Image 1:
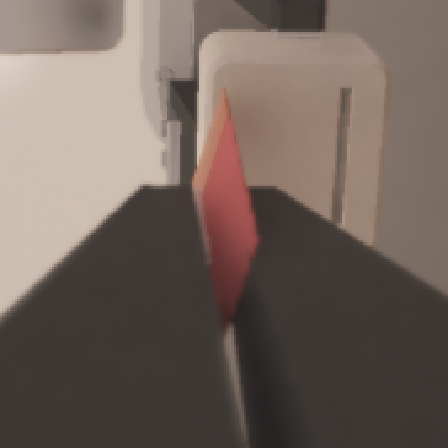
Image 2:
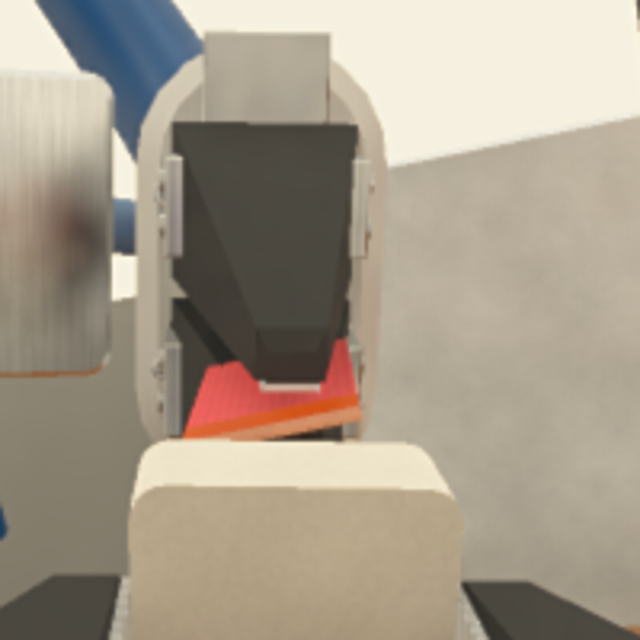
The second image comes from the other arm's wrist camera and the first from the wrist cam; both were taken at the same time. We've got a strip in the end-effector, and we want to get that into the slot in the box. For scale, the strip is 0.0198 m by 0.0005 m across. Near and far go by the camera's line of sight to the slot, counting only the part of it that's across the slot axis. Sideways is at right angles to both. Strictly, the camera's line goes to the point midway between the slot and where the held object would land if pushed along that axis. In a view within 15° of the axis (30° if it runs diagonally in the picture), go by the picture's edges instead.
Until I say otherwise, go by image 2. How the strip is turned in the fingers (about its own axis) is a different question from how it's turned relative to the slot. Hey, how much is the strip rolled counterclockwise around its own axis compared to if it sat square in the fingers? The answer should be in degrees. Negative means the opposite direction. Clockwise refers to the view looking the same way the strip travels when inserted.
-14
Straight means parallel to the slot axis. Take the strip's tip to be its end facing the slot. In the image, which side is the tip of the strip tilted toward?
Left
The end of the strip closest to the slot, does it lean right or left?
It leans left.
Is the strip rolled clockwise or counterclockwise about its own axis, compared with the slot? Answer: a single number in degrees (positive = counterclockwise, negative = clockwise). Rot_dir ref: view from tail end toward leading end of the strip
-14
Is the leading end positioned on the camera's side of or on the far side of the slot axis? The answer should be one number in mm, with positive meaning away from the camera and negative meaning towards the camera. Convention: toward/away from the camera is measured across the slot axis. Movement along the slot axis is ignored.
-19.7
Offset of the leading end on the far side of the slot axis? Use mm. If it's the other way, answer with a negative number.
-19.7
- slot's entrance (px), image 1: (342, 157)
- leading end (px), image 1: (204, 149)
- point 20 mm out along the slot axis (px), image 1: (375, 216)
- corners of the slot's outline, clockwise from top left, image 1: (341, 88), (352, 88), (342, 224), (332, 224)
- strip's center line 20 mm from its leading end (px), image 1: (213, 218)
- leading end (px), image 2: (269, 436)
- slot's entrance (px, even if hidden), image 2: (276, 614)
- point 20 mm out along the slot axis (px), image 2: (268, 547)
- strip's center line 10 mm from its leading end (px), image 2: (271, 412)
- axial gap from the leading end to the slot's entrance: 1.0 mm
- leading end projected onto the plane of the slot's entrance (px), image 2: (269, 439)
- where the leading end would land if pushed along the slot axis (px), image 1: (204, 147)
